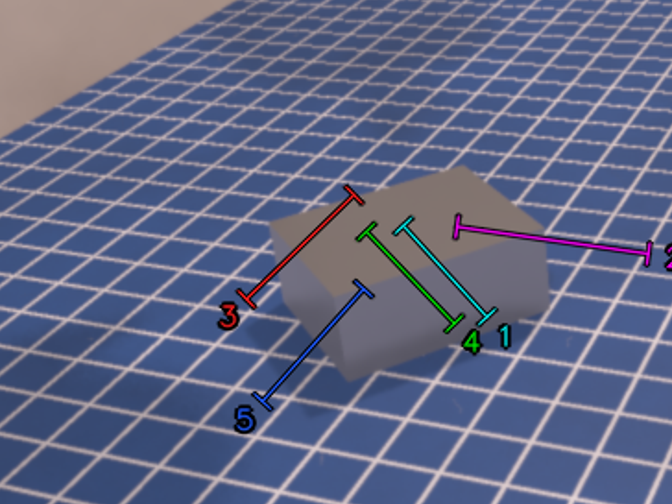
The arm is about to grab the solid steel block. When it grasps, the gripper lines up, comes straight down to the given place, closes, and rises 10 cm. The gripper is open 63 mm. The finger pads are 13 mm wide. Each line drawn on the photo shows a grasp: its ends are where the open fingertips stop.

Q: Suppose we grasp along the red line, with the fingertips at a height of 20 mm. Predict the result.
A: It slips out as the fingers close.
